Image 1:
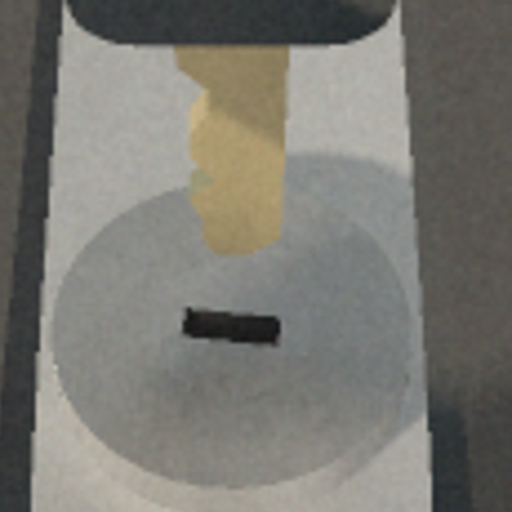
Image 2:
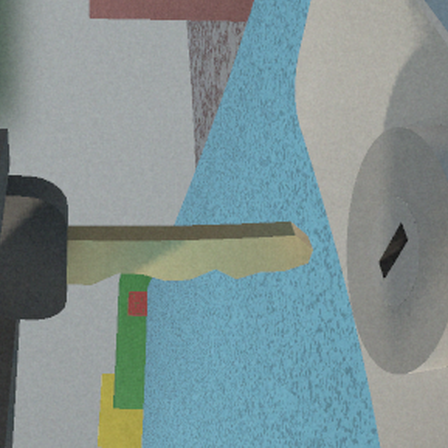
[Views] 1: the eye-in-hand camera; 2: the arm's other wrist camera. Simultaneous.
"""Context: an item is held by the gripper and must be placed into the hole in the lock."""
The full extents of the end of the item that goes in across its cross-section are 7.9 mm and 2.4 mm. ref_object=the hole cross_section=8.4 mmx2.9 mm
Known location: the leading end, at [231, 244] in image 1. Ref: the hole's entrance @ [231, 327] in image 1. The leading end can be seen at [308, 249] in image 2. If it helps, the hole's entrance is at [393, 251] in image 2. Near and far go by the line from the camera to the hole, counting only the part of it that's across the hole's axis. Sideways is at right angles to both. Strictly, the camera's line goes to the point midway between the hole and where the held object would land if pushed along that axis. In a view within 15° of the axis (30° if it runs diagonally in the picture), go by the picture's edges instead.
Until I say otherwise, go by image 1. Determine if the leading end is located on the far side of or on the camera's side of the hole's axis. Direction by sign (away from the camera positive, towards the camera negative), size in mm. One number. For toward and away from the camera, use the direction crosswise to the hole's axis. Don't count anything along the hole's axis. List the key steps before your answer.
Image 1: leading end at [231, 244], hole at [231, 327]
Image 2: leading end at [308, 249], hole at [393, 251]
Let g be the gap along the axis, d the offset away from image 1's camera, and s the offset to the right in image 1
s ≈ 0.1 mm
In image 1 it looks 6.9 mm out along the axis: 0.5 g + 0.86 d = 6.9
In image 2 it looks 10.6 mm out along the axis: 0.89 g + 0.31 d - 0.34 s = 10.6
Solving: g = 11.5 mm, d = 1.3 mm
Answer: 1.3

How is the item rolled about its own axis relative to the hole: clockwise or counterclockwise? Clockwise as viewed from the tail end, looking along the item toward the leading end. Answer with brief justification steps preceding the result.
Across its leading end, its midline runs from [217, 244] to [246, 244]
Matched to the hole, that would run from [217, 242] to [245, 246]
So it's rolled about 7° counterclockwise
Answer: counterclockwise

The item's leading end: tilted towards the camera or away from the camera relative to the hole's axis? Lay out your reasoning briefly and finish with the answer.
If it were straight, the item would be seen about 33° from end-on
It's seen about 31° from end-on
Its tail end leans 33 - 31 = 2° towards the camera, so its leading end points away from the camera
Answer: away

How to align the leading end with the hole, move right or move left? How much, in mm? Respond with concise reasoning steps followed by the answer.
Leading end at [231, 244], hole at [231, 327]
Gap along the axis ≈ 11.5 mm
Pushed straight in, it lands at [232, 314]
Its miss has a component of 1.5 px right
Scale that way ≈ 11.51 px/mm
Offset = 1.5 / 11.51 = 0.1 mm
Answer: left, 0.1 mm
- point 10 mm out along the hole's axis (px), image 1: [230, 267]
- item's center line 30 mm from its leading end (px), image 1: [231, 20]
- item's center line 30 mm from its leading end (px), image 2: [62, 255]
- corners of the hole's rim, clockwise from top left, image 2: [401, 221], [408, 240], [384, 279], [378, 261]
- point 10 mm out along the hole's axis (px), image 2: [321, 257]
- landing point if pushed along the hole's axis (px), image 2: [390, 243]
